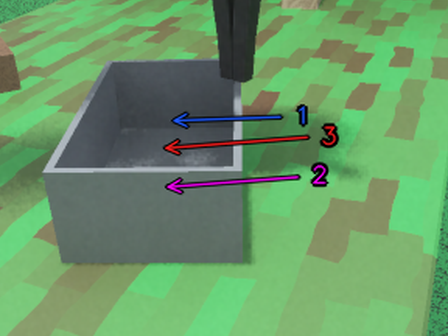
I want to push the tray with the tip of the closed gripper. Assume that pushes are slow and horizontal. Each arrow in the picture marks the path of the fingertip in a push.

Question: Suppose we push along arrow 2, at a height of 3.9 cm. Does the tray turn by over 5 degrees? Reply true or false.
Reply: true
